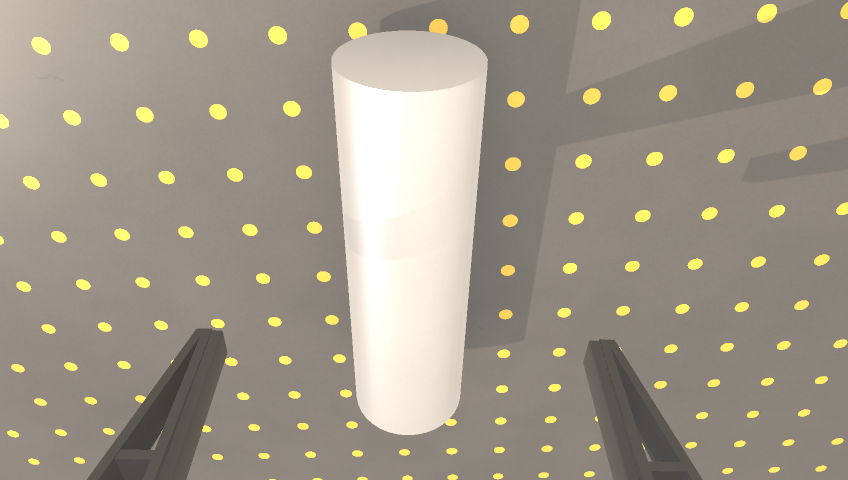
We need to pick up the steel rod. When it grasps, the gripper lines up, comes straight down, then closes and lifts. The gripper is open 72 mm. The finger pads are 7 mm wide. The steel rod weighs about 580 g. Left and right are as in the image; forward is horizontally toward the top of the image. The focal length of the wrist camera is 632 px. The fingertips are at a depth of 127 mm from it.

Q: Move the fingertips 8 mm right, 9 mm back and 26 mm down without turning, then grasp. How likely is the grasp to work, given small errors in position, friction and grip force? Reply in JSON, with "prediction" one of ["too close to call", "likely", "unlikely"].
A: {"prediction": "too close to call"}

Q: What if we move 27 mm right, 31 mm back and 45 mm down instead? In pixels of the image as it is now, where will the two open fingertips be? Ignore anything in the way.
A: [380, 296] and [630, 303]

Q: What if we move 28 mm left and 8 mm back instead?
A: [99, 368] and [446, 377]

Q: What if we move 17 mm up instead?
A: [201, 412] and [604, 421]

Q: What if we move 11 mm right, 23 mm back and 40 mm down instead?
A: [317, 290] and [581, 297]

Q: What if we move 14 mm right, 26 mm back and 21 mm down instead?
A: [323, 347] and [609, 355]

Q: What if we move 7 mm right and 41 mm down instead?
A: [293, 217] and [579, 226]
